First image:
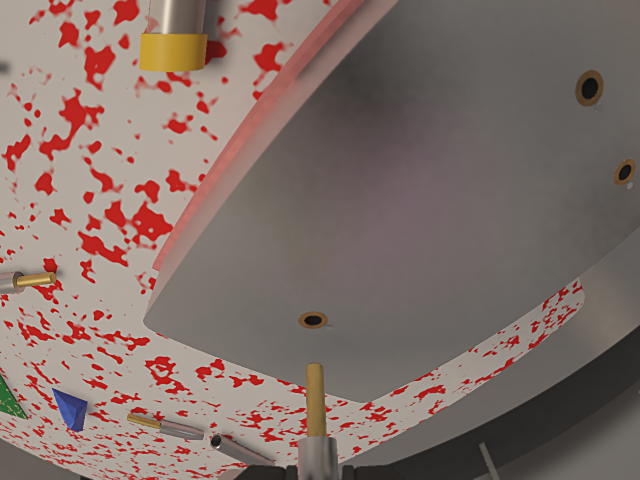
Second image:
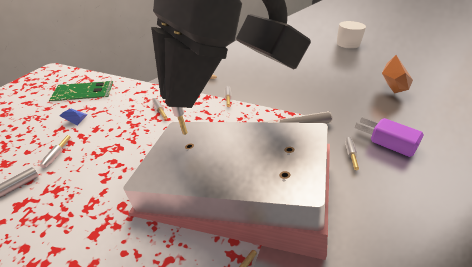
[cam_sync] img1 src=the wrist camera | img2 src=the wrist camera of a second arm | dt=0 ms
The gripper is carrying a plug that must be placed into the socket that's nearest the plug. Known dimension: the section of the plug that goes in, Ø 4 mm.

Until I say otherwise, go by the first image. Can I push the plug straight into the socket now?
Yes. It's lined up and straight, so push it straight in.
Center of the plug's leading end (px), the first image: (314, 365)
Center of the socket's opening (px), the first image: (313, 320)
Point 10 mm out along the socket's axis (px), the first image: (314, 355)
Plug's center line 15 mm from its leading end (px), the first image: (316, 428)
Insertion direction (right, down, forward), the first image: [-0.04, -0.66, 0.75]
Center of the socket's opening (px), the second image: (189, 146)
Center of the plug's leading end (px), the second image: (185, 133)
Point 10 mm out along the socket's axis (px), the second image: (186, 136)
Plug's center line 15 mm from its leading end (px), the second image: (180, 117)
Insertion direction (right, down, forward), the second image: [0.16, 0.81, 0.57]
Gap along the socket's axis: 13 mm
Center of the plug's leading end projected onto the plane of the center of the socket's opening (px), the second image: (189, 146)
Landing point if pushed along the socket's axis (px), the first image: (312, 320)
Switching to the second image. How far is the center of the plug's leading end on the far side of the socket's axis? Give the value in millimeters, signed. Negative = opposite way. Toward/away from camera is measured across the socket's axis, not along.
0
